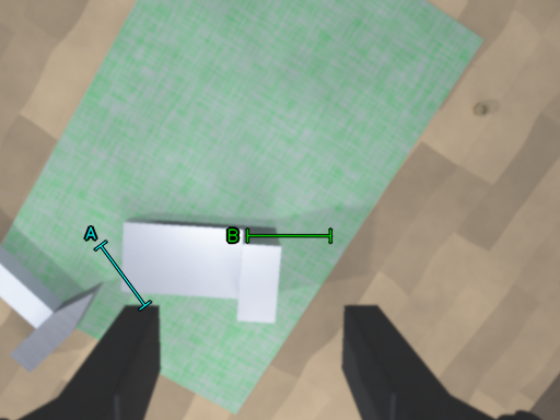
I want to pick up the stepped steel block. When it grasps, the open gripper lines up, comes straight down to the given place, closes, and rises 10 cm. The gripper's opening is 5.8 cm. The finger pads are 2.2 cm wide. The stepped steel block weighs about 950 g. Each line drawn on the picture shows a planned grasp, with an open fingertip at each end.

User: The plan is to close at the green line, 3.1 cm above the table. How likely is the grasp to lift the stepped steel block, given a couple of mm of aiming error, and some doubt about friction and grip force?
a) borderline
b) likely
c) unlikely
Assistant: c
